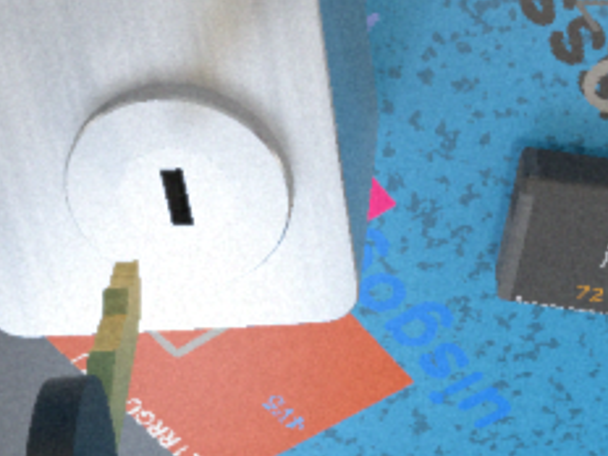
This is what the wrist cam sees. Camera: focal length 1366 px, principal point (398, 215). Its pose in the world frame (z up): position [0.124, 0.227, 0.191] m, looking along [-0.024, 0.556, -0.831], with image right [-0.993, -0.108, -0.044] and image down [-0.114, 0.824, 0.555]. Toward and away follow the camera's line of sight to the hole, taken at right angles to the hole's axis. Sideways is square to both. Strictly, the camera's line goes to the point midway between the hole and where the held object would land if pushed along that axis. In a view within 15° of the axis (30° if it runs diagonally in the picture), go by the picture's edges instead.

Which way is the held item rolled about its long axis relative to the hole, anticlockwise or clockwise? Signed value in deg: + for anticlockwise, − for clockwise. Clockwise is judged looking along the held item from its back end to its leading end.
-4
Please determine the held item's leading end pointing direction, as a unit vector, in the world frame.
[0.11, 0.12, -0.99]
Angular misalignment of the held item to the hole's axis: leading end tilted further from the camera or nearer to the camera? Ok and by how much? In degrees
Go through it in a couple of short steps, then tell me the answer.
Leading end at (127, 270)
30 mm back along its center line: (96, 426)
If it were straight, that would be at (62, 454)
The difference has a component of 33.2 px nearer to the camera
At about 7.54 px/mm, that's 33.2 / 7.54 = 4.4 mm
Its back end leans asin(4.4 / 30) = 8° that way, so its leading end points further from the camera
So: 8 degrees further
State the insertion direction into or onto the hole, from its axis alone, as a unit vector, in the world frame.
[0.00, 0.00, -1.00]
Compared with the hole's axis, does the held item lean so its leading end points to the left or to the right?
Left
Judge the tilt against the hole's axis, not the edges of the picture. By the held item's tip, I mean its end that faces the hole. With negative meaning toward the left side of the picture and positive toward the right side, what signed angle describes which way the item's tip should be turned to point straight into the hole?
+4°
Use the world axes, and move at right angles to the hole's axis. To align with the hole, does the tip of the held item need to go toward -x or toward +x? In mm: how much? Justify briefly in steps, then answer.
Move to the right ≈ 2.7 mm, along [-0.97, 0.25, 0.00]
Move further from the camera ≈ 0.1 mm, along [0.25, 0.97, 0.00]
x: 2.7 × -0.97 + 0.1 × 0.25 = -2.6 mm
So: 2.6 mm -x
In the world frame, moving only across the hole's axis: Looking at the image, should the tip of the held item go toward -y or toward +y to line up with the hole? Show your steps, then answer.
Move to the right ≈ 2.7 mm, along [-0.97, 0.25, 0.00]
Move further from the camera ≈ 0.1 mm, along [0.25, 0.97, 0.00]
y: 2.7 × 0.25 + 0.1 × 0.97 = 0.8 mm
So: +y
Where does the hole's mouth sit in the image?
(177, 197)
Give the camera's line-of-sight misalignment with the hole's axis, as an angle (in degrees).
35
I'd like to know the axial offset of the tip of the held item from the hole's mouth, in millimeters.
16.8
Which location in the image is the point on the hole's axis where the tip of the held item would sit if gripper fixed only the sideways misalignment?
(150, 277)
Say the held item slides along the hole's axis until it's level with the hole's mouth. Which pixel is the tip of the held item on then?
(156, 190)
